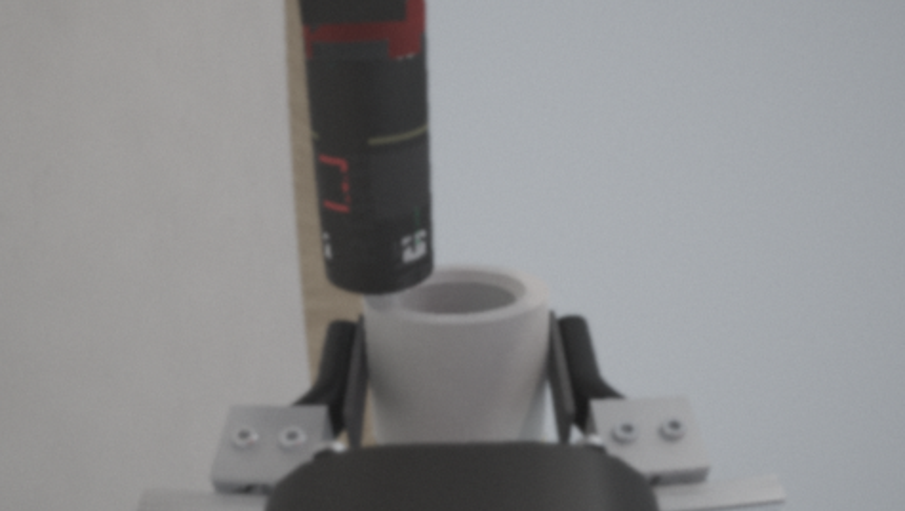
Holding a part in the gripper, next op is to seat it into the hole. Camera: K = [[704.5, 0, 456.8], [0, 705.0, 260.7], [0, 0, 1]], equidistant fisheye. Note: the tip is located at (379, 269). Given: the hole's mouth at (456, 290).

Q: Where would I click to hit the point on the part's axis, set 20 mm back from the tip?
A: (372, 170)
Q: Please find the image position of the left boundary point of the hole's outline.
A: (395, 292)
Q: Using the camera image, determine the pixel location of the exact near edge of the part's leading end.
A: (378, 297)
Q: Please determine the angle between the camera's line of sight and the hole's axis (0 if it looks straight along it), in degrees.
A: 72 degrees
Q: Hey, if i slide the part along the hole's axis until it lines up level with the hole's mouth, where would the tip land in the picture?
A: (381, 292)
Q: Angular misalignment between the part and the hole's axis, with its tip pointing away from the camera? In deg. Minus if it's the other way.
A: +12
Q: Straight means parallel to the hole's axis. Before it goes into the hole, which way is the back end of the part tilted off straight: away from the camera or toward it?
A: The back end is tilted 12° toward the camera.
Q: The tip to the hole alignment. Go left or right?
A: Right
